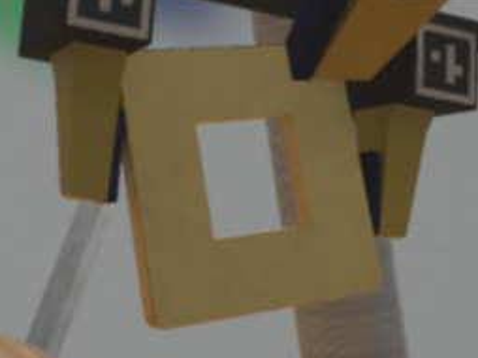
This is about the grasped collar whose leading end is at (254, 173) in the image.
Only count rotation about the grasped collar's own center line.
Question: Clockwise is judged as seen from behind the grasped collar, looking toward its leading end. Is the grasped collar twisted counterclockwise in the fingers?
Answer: No
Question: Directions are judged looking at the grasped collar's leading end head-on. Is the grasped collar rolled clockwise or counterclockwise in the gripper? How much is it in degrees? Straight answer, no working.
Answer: Counterclockwise, 13 degrees
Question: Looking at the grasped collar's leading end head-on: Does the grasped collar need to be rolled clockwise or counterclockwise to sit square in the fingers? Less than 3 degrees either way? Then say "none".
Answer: Clockwise
